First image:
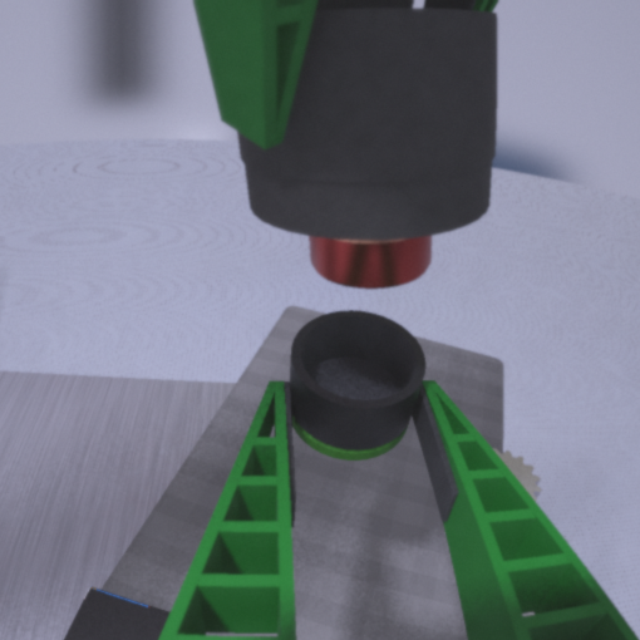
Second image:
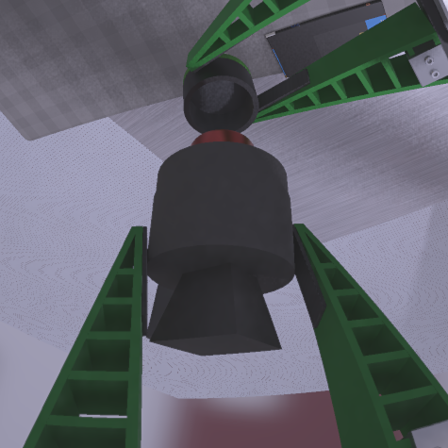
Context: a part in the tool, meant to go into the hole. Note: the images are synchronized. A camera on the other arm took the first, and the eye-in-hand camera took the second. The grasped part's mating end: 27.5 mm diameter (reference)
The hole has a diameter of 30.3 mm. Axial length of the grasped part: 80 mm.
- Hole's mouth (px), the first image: (359, 355)
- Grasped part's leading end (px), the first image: (370, 261)
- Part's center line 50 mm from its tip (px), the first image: (361, 36)
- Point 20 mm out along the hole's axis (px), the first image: (369, 294)
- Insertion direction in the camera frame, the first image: [0.00, 0.69, 0.73]
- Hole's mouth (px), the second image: (221, 108)
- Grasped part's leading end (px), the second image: (222, 149)
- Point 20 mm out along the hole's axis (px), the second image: (225, 134)
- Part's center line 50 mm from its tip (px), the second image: (220, 261)
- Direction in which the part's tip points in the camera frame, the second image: [0.12, -0.88, 0.45]
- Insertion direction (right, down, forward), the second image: [0.08, -0.77, 0.63]
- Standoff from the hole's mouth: 27.6 mm
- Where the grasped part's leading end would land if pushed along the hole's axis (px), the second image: (217, 111)
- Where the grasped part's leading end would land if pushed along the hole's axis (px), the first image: (357, 348)

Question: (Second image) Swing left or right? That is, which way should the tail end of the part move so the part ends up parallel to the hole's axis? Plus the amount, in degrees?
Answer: Right, 5°

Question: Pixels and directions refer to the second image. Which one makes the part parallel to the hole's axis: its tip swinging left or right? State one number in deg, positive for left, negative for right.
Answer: 5

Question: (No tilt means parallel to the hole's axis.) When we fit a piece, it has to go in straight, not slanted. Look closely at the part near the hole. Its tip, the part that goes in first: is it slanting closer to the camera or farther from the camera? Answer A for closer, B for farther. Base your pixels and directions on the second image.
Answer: A

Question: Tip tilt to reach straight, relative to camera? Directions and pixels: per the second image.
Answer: 11° away from the camera.

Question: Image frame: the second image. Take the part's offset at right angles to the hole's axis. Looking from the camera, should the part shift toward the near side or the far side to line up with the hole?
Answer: Near side

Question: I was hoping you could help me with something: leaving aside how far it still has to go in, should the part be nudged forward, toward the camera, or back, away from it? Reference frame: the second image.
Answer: forward

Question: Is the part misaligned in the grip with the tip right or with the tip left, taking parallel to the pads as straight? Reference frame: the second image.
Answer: Right

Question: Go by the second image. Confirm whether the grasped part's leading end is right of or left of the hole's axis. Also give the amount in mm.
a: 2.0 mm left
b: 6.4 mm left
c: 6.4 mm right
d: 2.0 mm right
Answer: a

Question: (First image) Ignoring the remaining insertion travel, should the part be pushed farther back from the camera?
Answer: No.

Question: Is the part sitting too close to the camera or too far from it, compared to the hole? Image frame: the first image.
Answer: Too far
